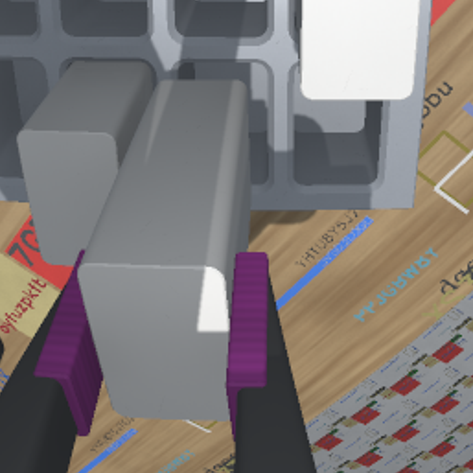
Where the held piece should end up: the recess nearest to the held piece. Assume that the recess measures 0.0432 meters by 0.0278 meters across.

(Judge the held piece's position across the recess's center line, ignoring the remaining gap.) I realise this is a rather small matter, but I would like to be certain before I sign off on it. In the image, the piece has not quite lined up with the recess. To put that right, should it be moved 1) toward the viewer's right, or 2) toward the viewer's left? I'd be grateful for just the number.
1
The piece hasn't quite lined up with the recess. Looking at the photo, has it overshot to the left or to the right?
It has overshot to the left.
